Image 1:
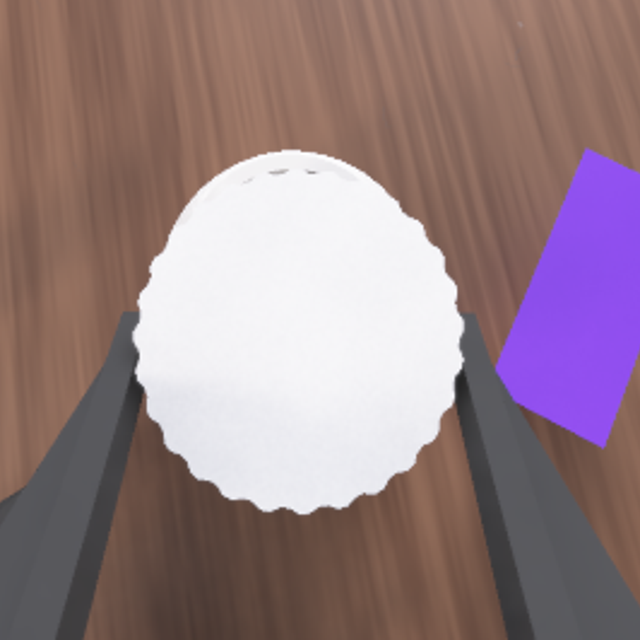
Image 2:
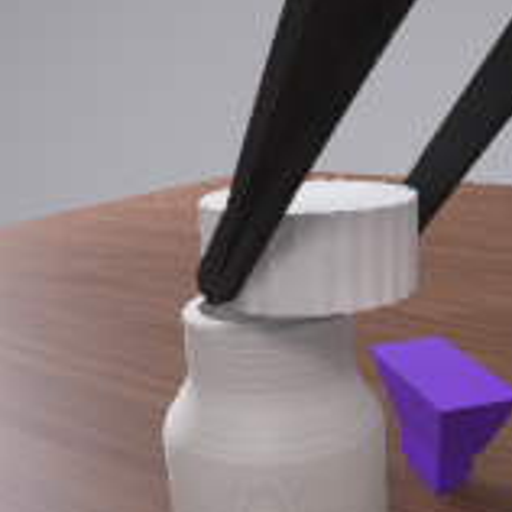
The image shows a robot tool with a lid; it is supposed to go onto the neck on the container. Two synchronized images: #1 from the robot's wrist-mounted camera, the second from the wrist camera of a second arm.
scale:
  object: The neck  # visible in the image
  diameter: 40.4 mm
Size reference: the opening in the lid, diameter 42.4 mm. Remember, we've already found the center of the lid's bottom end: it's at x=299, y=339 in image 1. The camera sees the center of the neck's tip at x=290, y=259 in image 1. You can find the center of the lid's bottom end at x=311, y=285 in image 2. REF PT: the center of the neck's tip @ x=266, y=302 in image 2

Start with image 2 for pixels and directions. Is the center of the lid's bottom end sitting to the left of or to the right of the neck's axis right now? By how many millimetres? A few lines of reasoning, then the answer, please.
Bottom at x=311, y=285, neck at x=266, y=302
Gap along the axis ≈ 6.4 mm
Pushed straight on, it lands at x=312, y=312
Its miss has a component of 44.9 px to the right
Scale that way ≈ 4.27 px/mm
Offset = 44.9 / 4.27 = 10.5 mm
Final answer: 10.5 mm right
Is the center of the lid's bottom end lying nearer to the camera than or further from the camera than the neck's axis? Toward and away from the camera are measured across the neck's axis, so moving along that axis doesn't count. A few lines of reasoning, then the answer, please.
Bottom at x=311, y=285, neck at x=266, y=302
Gap along the axis ≈ 6.4 mm
Pushed straight on, it lands at x=312, y=312
Its miss has a component of 11.5 px nearer to the camera
Scale that way ≈ 1.2 px/mm
Offset = 11.5 / 1.2 = 9.6 mm
Final answer: nearer
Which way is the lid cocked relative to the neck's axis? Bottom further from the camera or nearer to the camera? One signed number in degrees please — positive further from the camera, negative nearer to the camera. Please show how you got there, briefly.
If it were straight, the lid would be seen about 75° from end-on
It's seen about 75° from end-on
Its back end leans 75 - 75 = 0°
Final answer: 0
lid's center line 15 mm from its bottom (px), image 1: x=299, y=333
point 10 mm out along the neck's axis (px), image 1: x=290, y=250
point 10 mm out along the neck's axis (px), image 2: x=264, y=262
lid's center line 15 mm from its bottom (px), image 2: x=308, y=219
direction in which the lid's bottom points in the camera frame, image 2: [0.00, 0.94, 0.33]
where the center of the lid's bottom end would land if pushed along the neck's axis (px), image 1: x=299, y=341
